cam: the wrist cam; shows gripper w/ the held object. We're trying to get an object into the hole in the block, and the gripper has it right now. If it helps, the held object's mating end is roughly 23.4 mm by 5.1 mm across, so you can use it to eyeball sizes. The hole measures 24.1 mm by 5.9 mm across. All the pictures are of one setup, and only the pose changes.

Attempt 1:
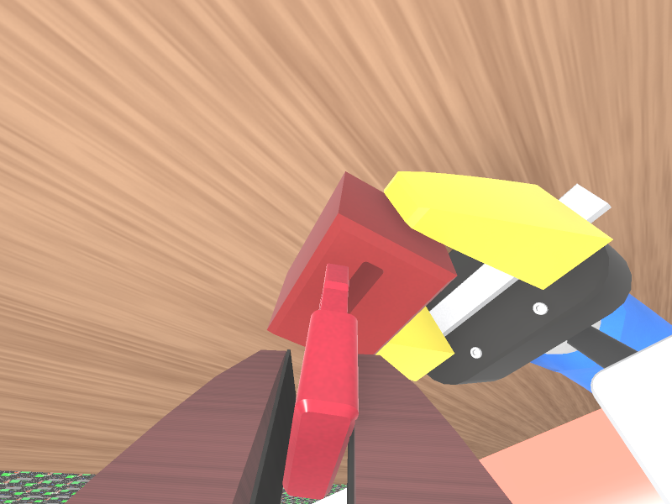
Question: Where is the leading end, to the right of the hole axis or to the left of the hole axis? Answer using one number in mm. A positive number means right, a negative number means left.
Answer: -4.8
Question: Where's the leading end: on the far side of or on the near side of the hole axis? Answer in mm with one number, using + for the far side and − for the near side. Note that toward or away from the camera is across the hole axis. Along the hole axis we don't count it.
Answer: -1.8
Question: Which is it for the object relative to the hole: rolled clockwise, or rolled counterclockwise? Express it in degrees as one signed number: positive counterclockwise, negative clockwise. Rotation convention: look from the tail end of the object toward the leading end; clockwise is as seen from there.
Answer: 19.0
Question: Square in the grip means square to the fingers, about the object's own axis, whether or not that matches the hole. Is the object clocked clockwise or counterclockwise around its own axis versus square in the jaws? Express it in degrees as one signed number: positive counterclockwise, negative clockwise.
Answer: -9.5
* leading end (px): x=331, y=299
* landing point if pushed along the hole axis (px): x=332, y=289
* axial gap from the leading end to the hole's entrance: 3.5 mm

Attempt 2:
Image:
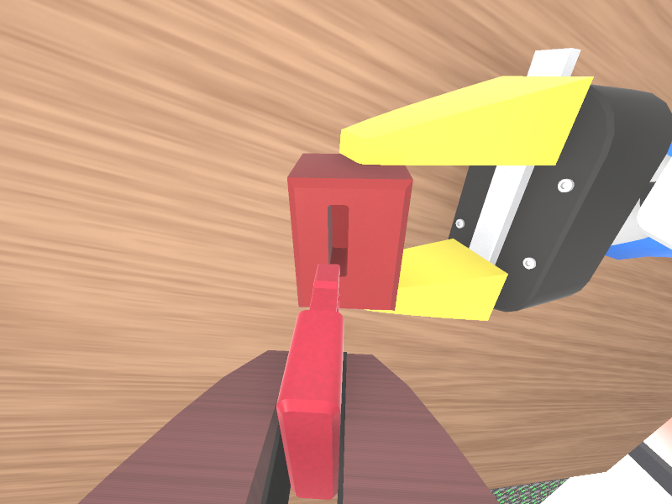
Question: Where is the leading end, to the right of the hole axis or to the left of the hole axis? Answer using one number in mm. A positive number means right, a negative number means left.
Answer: -0.8
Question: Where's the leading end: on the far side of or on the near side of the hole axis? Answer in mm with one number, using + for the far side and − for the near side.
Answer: 5.3
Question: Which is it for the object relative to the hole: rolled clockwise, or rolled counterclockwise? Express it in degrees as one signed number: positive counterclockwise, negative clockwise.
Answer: 0.0
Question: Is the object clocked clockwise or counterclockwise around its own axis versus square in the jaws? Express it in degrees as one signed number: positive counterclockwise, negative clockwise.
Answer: 0.0
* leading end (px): x=329, y=299
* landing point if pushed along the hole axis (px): x=333, y=258
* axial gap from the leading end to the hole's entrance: 19.0 mm
